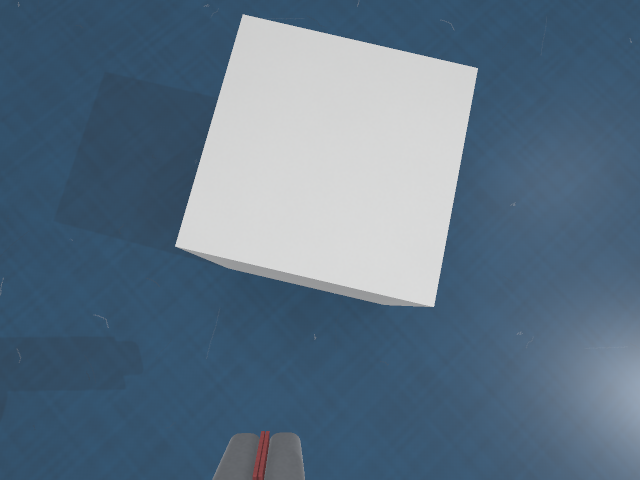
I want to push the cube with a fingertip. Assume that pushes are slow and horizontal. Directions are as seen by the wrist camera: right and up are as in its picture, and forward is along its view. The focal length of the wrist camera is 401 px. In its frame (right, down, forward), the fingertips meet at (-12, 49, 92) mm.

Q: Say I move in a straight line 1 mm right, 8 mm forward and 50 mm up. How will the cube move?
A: It slides, and turns clockwise by about 5° (seen from above).

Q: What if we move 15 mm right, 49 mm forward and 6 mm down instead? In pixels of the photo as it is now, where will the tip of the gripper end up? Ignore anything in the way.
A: (328, 397)

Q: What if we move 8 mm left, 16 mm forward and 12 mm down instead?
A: (245, 464)

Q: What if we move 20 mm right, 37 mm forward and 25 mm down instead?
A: (342, 470)
